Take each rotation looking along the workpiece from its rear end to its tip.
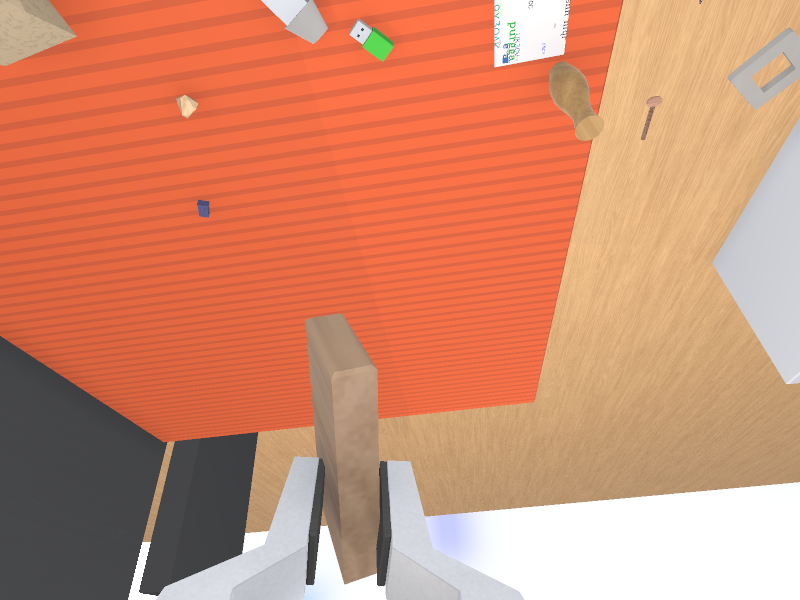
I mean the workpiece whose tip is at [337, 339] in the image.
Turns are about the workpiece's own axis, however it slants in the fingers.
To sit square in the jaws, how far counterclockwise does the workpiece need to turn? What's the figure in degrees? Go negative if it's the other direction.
17
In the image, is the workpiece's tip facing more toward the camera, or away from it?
toward
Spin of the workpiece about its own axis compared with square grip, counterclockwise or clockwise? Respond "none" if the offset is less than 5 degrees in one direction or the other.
clockwise
